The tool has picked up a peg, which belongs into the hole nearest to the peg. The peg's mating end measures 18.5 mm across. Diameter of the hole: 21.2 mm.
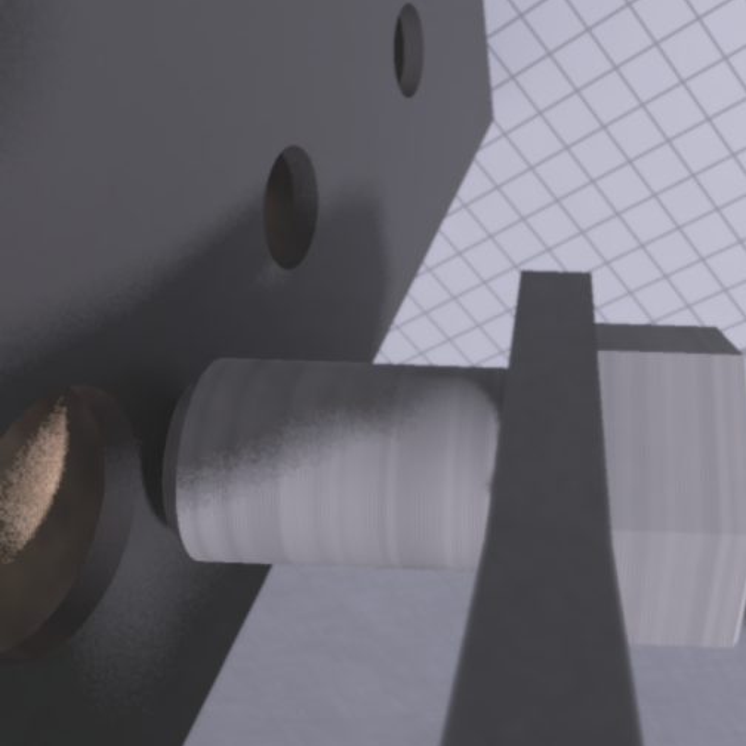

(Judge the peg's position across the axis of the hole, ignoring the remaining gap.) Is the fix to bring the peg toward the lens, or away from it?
Toward the lens, 13.7 mm.

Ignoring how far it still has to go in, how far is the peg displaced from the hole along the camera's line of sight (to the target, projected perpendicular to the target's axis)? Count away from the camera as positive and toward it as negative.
+13.7 mm

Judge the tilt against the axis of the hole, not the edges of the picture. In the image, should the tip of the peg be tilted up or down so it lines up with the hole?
up

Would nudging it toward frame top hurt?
Yes

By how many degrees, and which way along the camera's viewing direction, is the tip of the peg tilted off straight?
9° toward the camera
